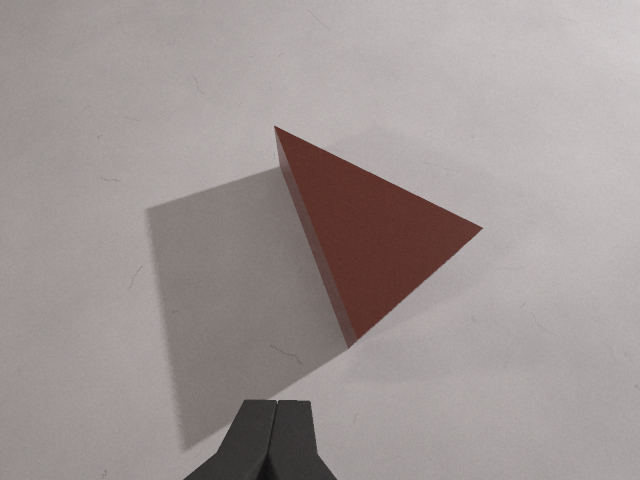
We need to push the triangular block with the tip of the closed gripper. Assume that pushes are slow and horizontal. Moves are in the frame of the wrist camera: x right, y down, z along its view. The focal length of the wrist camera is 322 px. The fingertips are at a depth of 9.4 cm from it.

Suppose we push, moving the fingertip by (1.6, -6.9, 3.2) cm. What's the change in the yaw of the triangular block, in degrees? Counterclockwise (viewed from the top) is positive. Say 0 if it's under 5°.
-16

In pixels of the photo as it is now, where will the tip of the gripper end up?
(327, 195)

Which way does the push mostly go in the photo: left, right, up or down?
up

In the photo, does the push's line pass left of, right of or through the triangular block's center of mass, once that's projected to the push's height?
Left of it

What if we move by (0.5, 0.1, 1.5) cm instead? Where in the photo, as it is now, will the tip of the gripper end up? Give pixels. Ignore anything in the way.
(298, 393)
